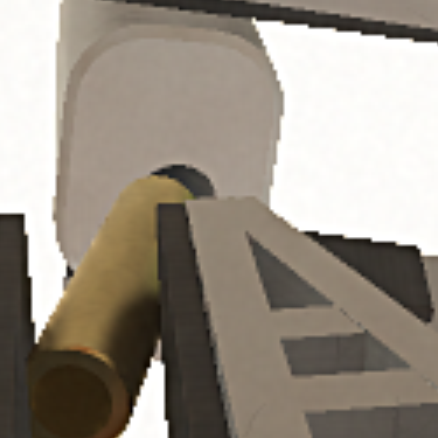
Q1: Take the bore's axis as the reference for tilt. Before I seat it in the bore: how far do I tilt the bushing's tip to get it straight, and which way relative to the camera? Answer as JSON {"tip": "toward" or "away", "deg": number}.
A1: {"tip": "toward", "deg": 7}
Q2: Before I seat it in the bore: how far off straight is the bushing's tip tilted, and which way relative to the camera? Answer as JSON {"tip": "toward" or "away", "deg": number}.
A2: {"tip": "away", "deg": 7}
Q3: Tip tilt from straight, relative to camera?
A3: 7° away from the camera.
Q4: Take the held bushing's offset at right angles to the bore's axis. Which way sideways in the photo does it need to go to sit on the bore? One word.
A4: right
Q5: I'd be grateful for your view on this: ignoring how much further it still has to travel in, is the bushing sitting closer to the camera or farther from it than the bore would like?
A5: closer
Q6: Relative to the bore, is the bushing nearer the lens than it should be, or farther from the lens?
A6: Nearer
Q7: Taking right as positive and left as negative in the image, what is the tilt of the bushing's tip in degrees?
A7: 11°
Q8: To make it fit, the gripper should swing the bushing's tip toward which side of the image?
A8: Left
